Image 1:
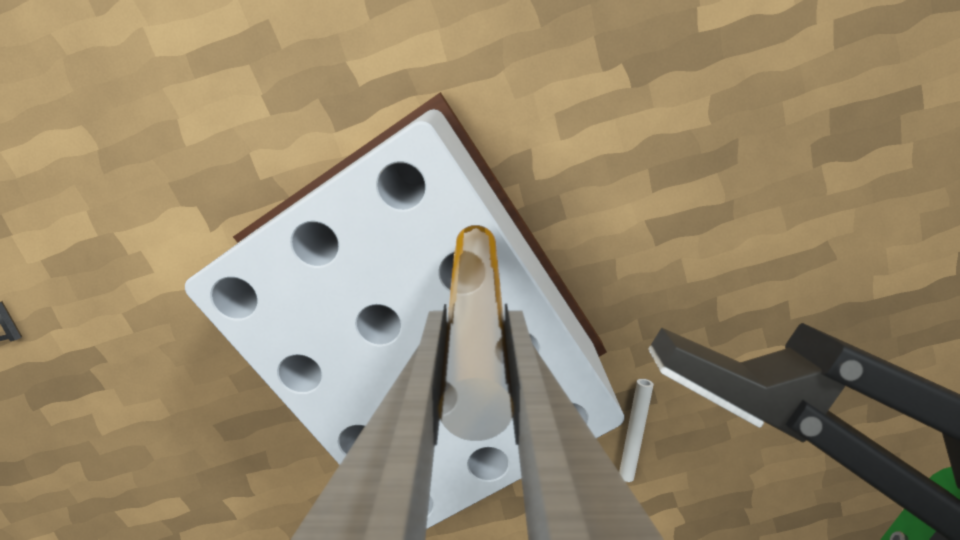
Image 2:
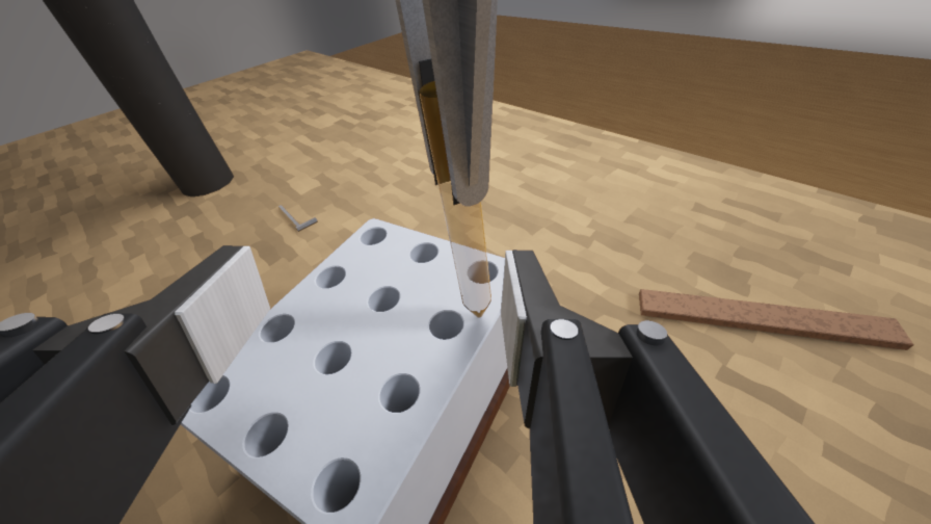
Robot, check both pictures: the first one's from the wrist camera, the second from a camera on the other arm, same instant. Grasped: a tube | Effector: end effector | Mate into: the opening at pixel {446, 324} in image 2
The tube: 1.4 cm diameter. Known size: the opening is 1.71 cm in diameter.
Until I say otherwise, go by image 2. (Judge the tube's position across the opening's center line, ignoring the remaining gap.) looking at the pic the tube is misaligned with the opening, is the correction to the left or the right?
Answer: to the left
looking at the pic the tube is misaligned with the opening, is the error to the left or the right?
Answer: to the right
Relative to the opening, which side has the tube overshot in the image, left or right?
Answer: Right
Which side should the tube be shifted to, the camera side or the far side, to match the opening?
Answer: The camera side, 1 mm.
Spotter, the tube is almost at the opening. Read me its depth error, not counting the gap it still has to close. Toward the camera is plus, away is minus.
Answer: -1 mm
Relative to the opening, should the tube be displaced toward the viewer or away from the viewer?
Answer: Toward the viewer
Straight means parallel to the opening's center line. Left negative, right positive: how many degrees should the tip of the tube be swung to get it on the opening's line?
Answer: -2°
